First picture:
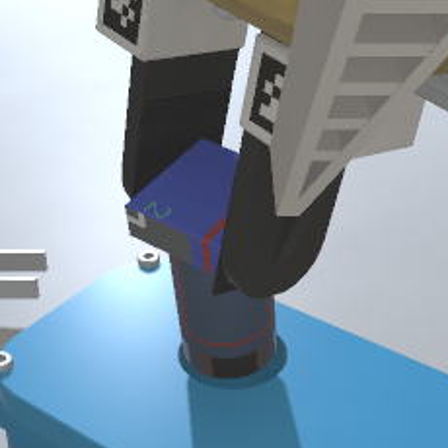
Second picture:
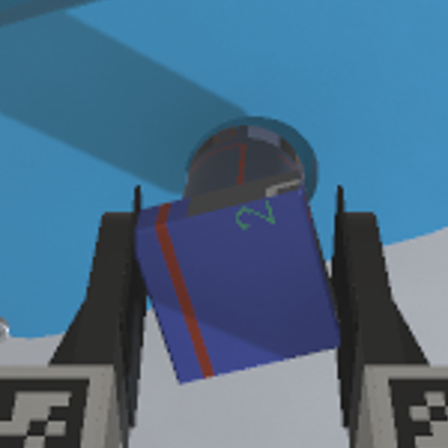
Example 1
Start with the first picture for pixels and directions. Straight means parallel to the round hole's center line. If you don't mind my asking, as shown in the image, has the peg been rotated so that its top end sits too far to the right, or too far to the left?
Its top end sits 4° too far to the left.
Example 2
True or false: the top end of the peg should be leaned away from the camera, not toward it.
True
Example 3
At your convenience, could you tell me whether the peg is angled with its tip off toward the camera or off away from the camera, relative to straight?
Away
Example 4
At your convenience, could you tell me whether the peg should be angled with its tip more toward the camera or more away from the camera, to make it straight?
Toward
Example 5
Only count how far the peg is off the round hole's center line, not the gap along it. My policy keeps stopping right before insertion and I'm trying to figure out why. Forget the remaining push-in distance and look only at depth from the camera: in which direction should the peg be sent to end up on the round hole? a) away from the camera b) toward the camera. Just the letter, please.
a
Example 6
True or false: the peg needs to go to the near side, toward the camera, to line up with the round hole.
False
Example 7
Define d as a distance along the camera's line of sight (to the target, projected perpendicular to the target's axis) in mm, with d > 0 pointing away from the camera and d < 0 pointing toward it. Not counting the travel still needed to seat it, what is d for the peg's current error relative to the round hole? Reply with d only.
-2
